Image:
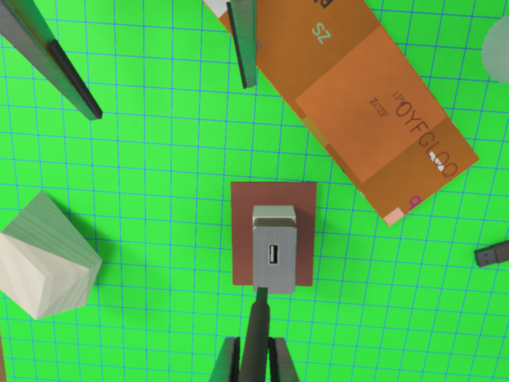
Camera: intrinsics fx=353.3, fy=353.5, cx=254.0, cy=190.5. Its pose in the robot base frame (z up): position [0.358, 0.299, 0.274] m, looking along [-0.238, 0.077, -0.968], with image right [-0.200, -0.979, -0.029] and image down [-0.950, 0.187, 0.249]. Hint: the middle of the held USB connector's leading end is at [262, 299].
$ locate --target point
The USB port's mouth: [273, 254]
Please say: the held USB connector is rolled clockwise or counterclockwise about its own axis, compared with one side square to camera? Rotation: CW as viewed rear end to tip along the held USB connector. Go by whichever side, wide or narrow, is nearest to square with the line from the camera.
Counterclockwise
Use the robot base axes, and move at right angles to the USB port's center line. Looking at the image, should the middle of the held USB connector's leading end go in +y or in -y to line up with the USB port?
-y
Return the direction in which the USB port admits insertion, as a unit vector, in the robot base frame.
[0.00, 0.00, -1.00]
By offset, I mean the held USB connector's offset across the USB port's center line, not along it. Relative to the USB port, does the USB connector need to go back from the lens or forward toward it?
Back from the lens, 6 mm.
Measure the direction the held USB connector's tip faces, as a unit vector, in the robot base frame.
[-0.01, -0.06, -1.00]
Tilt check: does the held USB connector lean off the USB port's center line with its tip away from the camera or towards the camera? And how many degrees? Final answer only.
Towards, 0.1°
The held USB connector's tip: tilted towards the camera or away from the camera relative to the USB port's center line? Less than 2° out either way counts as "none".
none
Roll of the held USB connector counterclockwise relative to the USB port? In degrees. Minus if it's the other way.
-0.2
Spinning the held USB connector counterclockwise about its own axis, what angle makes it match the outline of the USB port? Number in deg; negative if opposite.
0.2
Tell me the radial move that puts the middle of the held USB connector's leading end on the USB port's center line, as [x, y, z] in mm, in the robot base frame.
[-6.7, -5.0, 0.0]
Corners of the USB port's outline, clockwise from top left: [269, 244], [277, 244], [277, 263], [269, 263]
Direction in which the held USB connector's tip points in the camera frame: [0.09, -0.25, 0.96]
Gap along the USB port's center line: 58 mm
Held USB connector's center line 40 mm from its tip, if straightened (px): [261, 366]
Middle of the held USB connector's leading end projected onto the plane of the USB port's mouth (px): [263, 245]
